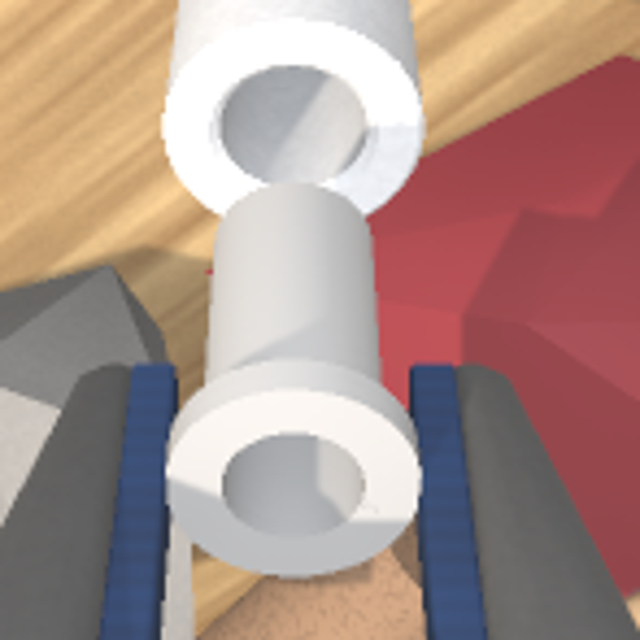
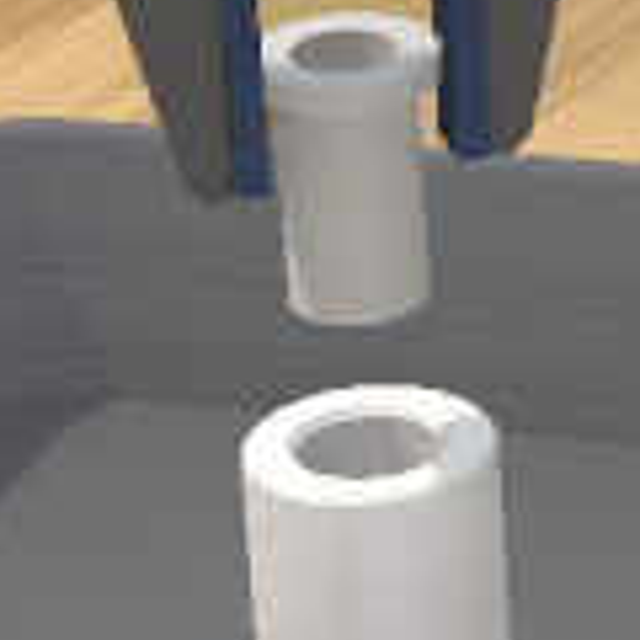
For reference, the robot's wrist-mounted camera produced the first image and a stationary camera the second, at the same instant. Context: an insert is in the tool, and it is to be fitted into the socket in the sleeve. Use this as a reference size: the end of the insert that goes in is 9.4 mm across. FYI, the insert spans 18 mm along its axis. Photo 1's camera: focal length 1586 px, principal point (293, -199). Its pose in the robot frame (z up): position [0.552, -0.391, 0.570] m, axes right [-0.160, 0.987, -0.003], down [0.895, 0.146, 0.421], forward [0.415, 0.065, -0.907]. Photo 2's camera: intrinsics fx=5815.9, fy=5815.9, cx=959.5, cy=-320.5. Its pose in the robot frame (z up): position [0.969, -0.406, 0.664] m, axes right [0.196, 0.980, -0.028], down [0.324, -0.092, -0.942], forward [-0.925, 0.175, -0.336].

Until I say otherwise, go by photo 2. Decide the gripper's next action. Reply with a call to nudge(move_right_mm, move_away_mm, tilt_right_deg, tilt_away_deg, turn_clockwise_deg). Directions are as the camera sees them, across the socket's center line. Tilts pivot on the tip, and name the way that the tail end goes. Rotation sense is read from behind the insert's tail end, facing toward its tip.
nudge(0.0, 0.0, 0, 0, 0)
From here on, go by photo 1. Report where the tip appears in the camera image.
(293, 245)
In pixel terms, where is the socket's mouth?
(293, 134)
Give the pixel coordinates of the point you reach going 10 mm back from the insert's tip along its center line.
(293, 370)
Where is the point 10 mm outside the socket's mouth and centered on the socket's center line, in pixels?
(293, 236)
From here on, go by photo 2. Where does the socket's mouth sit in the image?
(369, 440)
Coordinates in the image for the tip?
(359, 294)
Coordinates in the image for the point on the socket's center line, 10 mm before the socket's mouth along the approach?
(360, 306)
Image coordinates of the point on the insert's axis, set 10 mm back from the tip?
(350, 158)
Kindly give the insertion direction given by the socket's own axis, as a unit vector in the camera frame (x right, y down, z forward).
[0.03, 0.94, 0.34]
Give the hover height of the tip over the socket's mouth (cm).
1.08
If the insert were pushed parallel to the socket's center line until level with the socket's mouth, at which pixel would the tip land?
(369, 440)
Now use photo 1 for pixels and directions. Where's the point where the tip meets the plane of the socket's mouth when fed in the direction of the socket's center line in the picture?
(293, 134)
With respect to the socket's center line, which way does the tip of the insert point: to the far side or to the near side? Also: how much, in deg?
0°
